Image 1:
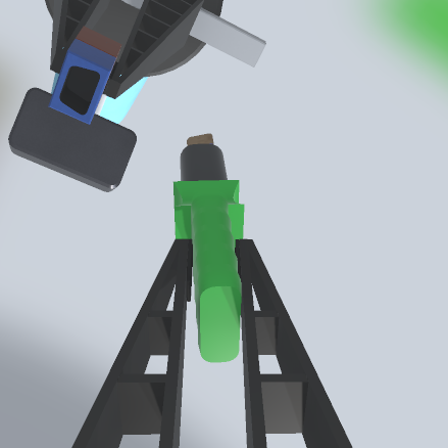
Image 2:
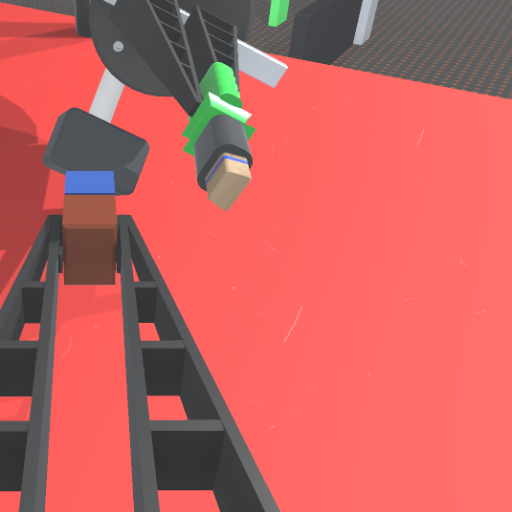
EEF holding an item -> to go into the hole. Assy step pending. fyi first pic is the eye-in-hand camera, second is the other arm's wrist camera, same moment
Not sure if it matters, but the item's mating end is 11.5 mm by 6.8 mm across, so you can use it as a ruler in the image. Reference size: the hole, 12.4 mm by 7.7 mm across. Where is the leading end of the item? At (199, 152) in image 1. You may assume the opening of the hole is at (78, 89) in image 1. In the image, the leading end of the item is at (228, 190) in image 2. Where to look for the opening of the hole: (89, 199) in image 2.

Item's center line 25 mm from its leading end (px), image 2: (219, 145)
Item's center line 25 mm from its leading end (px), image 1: (205, 201)
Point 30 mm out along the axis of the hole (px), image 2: (89, 146)

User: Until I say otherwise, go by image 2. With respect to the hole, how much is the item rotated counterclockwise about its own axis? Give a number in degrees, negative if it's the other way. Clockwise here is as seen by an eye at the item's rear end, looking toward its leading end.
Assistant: 25
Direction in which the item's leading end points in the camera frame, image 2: [-0.08, 0.60, -0.80]
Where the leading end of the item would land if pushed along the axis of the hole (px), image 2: (230, 196)

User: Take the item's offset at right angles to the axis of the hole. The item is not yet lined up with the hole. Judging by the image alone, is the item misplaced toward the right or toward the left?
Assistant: Toward the right

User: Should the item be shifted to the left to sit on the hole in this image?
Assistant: Yes
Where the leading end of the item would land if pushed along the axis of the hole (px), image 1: (200, 148)

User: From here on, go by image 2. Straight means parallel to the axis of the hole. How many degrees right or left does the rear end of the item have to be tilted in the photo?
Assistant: 5° left.

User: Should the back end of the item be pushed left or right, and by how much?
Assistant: Left, 5°
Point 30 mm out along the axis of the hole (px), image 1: (54, 135)

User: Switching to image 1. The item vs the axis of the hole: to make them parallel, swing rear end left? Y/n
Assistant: Yes

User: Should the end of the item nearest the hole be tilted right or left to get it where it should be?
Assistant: right
